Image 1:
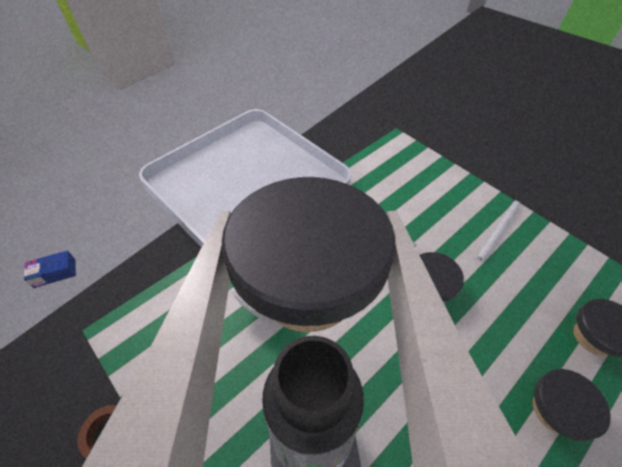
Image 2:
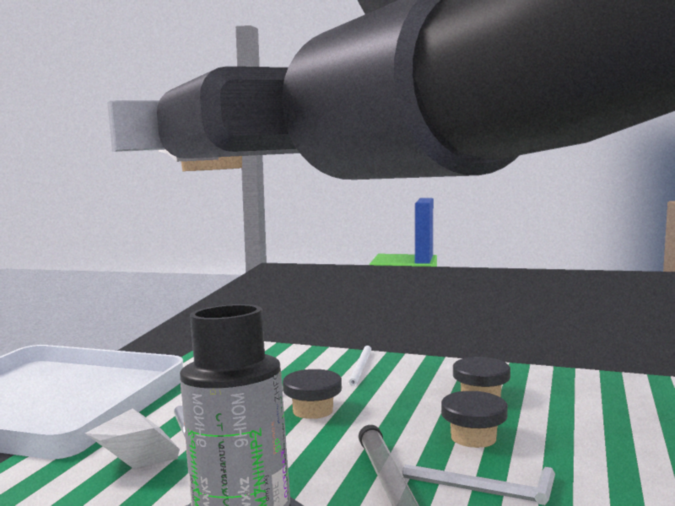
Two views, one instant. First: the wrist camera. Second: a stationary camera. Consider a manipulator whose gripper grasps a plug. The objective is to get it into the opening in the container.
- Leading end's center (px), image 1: (308, 286)
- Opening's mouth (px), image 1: (313, 373)
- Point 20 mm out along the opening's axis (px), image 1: (313, 354)
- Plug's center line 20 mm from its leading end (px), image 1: (308, 243)
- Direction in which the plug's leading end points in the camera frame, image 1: [0.00, 0.66, 0.75]
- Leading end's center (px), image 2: (212, 169)
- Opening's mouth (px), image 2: (226, 311)
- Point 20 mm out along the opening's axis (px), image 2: (222, 272)
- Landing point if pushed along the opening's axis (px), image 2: (223, 312)
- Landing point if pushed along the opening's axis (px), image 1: (309, 377)
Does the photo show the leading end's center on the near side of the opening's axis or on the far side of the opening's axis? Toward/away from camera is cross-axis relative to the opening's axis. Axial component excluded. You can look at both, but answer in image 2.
Near side
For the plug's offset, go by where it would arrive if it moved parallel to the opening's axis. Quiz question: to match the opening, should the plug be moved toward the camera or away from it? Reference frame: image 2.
Away from it
